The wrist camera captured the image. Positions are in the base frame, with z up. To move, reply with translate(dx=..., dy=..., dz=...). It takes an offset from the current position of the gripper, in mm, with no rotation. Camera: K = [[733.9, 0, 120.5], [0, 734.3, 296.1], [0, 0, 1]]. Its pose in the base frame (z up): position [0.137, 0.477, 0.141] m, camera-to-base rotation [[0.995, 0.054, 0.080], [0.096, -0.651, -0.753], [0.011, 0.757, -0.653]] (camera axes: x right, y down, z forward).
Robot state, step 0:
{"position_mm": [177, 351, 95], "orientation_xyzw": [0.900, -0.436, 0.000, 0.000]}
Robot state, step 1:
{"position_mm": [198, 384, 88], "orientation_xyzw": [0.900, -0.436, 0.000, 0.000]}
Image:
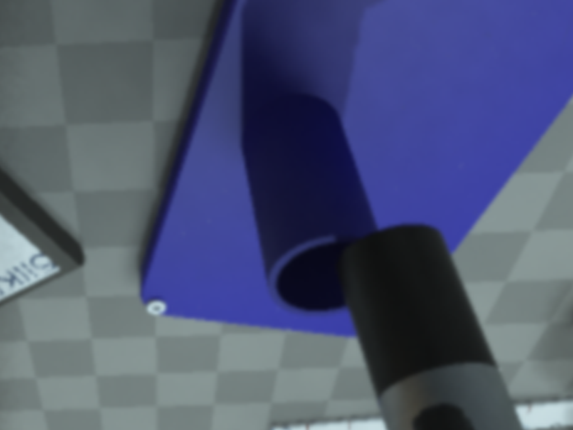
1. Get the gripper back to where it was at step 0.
translate(dx=-21, dy=-33, dz=7)
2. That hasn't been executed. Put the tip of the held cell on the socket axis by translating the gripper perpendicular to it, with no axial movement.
translate(dx=-7, dy=-9, dz=0)
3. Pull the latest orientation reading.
[0.900, -0.436, 0.000, 0.000]
